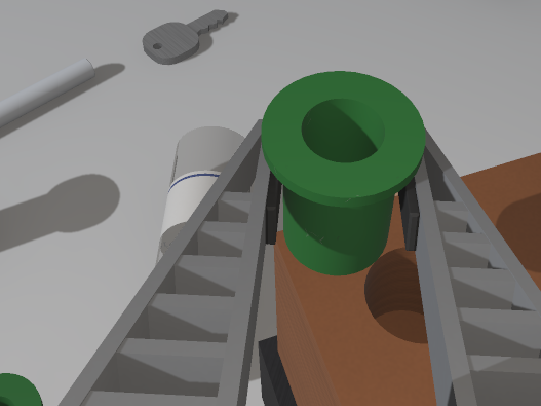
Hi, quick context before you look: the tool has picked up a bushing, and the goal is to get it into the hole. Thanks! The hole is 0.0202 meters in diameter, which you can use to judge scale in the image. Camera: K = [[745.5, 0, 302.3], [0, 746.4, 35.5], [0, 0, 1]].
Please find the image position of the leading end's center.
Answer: (335, 227)
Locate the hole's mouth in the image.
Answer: (418, 292)
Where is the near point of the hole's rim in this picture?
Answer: (414, 342)
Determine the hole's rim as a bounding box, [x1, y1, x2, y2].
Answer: [364, 246, 472, 343]
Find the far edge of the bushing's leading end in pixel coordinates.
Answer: (343, 185)
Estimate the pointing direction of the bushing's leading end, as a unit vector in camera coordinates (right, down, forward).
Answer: [-0.01, 0.74, 0.68]
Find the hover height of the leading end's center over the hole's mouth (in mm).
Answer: 26
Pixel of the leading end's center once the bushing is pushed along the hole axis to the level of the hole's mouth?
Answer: (331, 316)
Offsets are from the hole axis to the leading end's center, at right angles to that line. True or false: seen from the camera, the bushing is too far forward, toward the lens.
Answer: True
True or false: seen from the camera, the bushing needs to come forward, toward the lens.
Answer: False
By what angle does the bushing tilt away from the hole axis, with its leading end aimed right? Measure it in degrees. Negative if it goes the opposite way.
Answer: -1.1
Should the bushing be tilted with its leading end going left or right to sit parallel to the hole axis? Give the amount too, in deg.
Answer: 1.1° right
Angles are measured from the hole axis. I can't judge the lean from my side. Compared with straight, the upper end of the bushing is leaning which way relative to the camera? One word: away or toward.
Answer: toward
